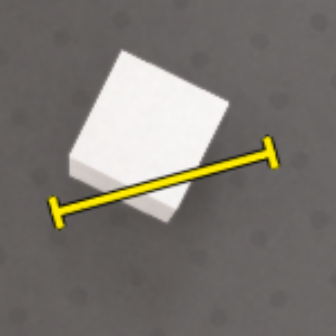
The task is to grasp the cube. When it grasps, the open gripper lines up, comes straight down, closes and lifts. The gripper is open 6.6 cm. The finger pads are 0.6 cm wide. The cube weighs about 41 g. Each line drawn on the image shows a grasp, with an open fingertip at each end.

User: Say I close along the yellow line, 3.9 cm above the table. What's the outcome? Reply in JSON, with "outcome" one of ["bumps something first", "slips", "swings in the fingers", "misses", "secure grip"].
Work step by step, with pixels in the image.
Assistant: Open fingertips: [56, 212] and [270, 152]
Way in: clear.
Between the pads: nothing. They close 0.3 cm short of it.
Answer: {"outcome": "misses"}
